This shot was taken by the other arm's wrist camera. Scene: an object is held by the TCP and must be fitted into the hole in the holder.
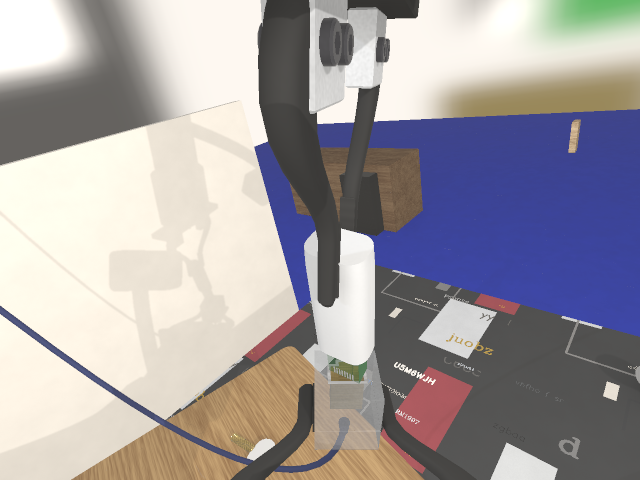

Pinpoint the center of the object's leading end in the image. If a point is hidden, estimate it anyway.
[348, 369]
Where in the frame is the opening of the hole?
[346, 373]
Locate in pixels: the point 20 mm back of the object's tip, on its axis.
[345, 334]
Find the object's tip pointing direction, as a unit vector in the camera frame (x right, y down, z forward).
[0.09, 0.78, 0.62]
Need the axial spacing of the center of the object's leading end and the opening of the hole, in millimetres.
7.9
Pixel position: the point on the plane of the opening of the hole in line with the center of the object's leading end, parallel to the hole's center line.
[347, 385]
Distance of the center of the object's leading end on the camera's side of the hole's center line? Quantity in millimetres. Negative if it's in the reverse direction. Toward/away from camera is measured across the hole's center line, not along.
5.4
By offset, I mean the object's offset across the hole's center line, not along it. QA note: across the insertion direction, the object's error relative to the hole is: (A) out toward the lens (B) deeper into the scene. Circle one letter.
A
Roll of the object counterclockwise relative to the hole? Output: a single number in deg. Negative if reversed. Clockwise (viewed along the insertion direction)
-31
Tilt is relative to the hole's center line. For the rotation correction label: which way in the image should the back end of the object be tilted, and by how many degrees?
Right, 4°
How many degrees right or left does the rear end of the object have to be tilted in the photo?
4° right.
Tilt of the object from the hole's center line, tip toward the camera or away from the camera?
Away
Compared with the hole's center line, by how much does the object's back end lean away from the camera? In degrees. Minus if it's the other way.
-12
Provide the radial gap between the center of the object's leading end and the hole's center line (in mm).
5.4
